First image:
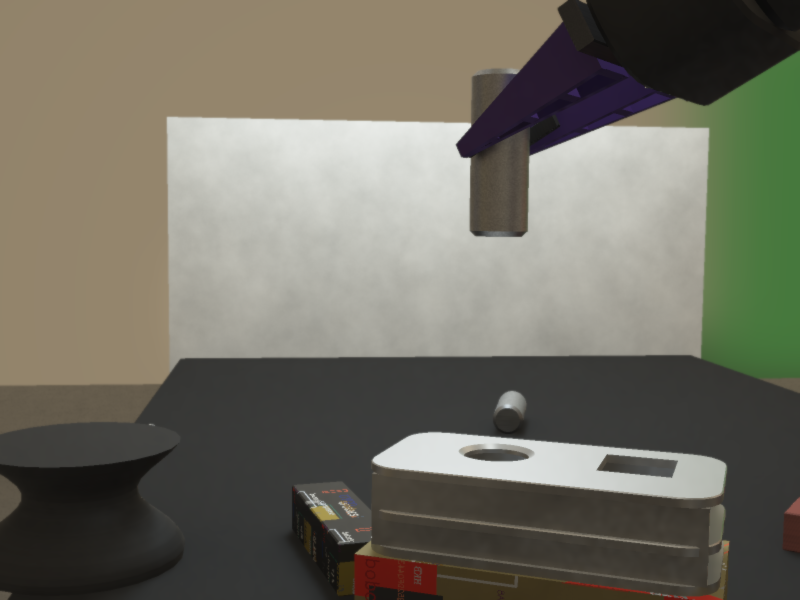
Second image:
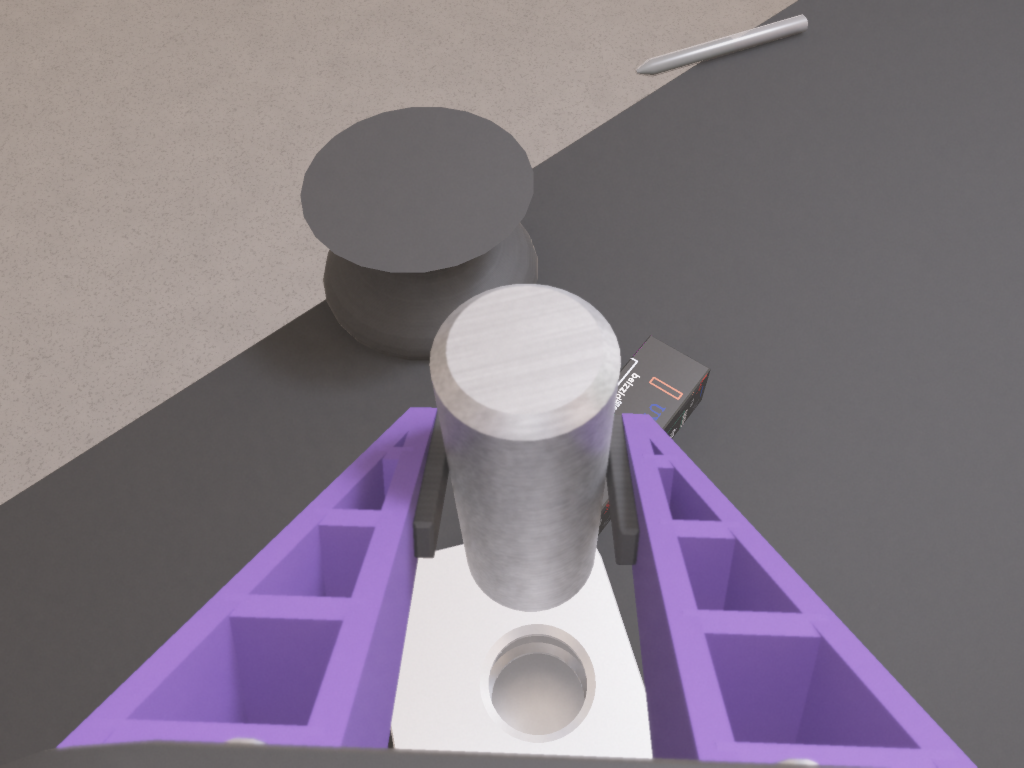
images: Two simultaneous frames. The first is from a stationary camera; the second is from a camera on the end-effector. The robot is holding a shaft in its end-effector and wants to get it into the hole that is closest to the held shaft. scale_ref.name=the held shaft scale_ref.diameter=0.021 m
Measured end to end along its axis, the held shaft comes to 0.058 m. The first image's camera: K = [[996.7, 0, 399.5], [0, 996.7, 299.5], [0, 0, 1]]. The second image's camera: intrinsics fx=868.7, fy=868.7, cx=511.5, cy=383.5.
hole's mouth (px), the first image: (496, 452)
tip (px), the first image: (498, 236)
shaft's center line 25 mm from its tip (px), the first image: (499, 166)
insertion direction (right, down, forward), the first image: [-0.01, 1.00, 0.09]
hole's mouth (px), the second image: (537, 681)
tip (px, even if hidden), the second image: (530, 553)
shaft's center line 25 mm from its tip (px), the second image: (528, 484)
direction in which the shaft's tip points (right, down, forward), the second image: [0.03, 0.55, 0.84]
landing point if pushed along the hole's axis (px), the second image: (533, 679)
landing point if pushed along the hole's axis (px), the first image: (494, 452)
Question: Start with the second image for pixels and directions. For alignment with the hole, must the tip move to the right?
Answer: yes
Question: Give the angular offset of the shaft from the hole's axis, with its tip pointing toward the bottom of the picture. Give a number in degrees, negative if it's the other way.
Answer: 0
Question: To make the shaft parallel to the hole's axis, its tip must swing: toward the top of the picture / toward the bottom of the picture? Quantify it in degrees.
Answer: 0°
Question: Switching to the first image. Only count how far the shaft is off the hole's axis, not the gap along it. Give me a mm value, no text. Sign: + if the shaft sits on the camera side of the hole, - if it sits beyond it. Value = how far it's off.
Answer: 1
